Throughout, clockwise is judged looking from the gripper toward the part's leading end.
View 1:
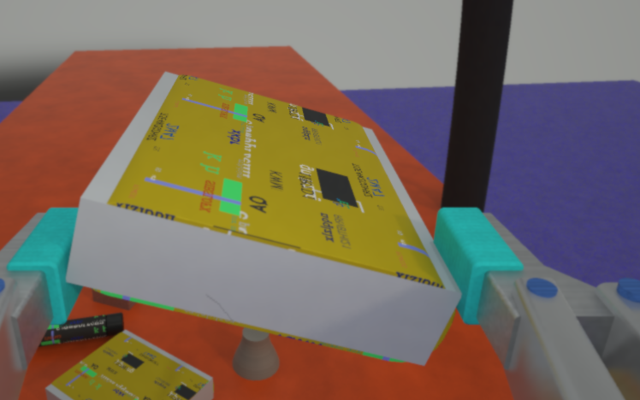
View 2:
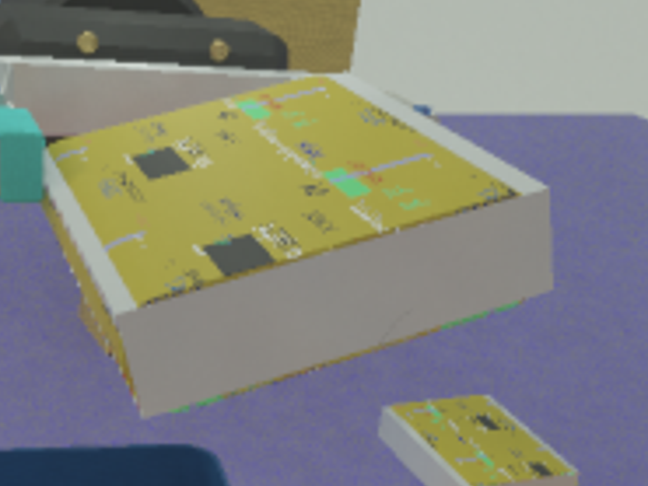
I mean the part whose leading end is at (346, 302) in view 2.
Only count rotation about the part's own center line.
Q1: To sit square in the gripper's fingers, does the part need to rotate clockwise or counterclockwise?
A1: Counterclockwise
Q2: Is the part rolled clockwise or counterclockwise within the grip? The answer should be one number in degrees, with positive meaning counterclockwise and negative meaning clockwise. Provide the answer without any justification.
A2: -16.2
